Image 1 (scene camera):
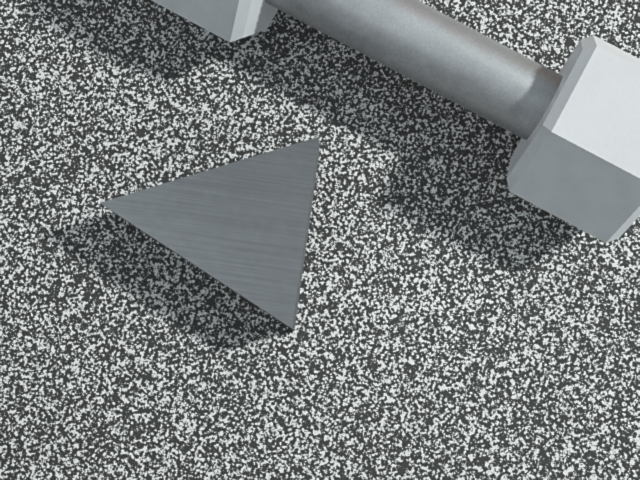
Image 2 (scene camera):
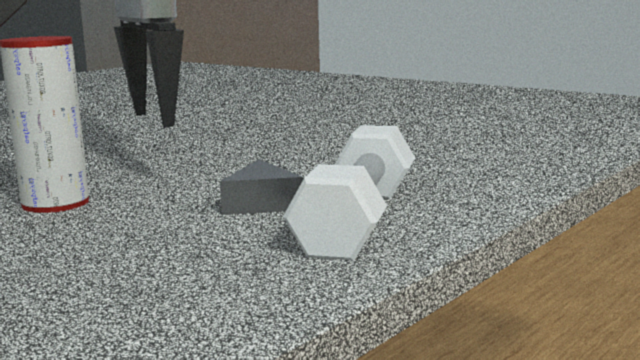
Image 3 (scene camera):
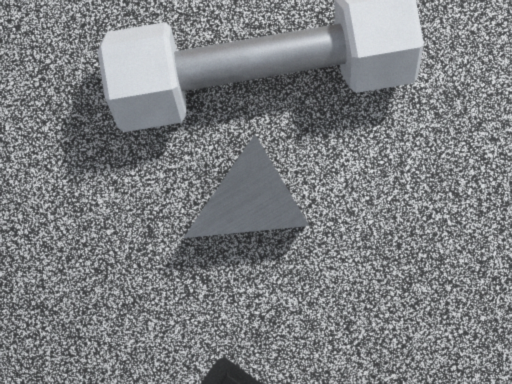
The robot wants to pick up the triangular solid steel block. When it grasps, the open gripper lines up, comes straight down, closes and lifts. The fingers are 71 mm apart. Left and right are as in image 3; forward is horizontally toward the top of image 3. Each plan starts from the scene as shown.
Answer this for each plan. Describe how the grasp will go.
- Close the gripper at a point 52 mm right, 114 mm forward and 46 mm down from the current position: It slips out of the fingers as they lift.
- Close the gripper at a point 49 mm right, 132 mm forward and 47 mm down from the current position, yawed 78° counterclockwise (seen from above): It's held firmly, and lifts cleanly.
